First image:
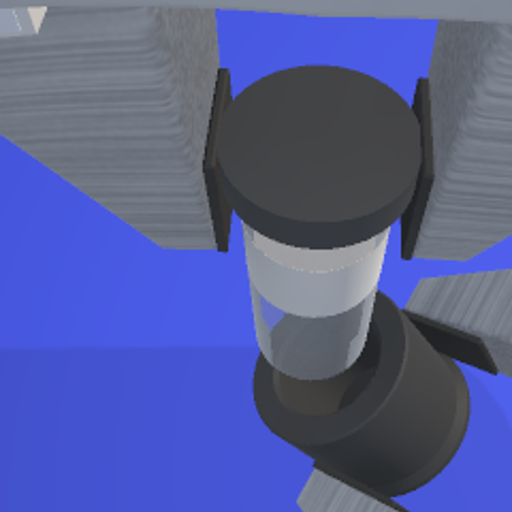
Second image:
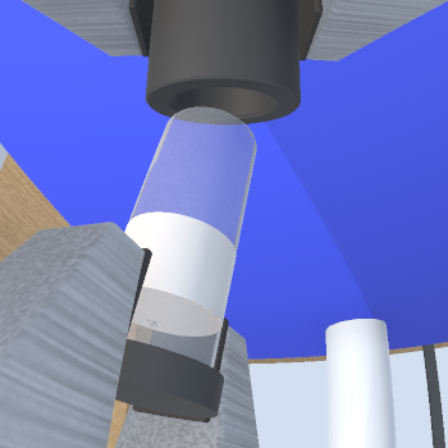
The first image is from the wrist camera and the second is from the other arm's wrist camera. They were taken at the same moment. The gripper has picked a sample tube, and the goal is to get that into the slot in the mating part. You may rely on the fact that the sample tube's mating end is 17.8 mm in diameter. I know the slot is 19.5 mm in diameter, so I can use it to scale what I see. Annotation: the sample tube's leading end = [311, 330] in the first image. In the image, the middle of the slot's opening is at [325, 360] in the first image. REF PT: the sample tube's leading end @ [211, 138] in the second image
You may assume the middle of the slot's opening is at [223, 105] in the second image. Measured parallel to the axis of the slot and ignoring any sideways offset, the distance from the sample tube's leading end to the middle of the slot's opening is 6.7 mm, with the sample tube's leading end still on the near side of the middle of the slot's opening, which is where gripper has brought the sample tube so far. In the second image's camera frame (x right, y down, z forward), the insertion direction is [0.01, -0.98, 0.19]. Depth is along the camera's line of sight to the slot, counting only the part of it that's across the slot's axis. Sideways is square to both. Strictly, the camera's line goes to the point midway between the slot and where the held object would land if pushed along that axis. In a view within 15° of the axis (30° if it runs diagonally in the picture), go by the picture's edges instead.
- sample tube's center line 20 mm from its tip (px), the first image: [313, 270]
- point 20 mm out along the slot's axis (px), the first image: [258, 301]
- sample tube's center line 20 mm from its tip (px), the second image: [186, 225]
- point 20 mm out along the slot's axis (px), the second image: [221, 208]
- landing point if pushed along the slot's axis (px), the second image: [212, 105]
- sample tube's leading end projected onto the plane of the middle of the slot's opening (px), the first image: [331, 349]

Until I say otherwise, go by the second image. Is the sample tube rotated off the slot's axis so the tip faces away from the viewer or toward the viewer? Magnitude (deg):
31° away

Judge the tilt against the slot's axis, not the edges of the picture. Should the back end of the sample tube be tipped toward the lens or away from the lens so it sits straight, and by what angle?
Away from the lens, 31°

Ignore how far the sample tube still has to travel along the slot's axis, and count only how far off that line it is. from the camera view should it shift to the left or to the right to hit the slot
to the right

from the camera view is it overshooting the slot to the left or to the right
to the left

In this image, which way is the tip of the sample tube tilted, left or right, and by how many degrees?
Right, 11 degrees

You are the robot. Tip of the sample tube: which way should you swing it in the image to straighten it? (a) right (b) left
b
